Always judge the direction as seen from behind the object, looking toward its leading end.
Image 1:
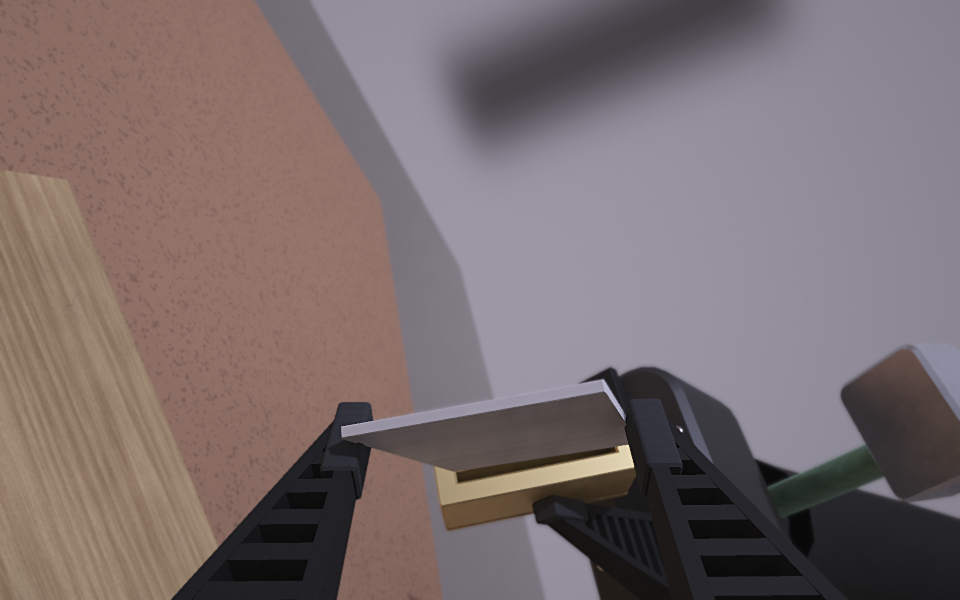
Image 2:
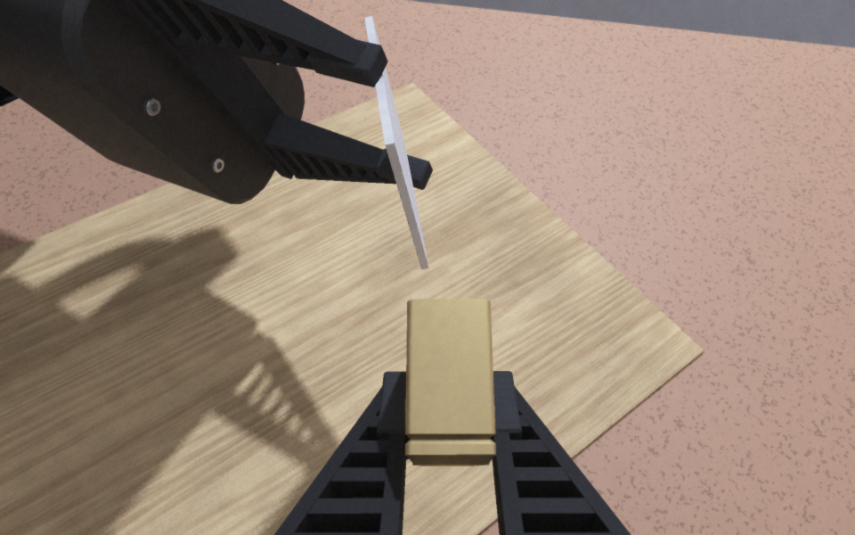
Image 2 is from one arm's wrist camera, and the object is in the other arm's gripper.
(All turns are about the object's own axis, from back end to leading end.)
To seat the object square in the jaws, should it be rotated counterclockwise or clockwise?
clockwise
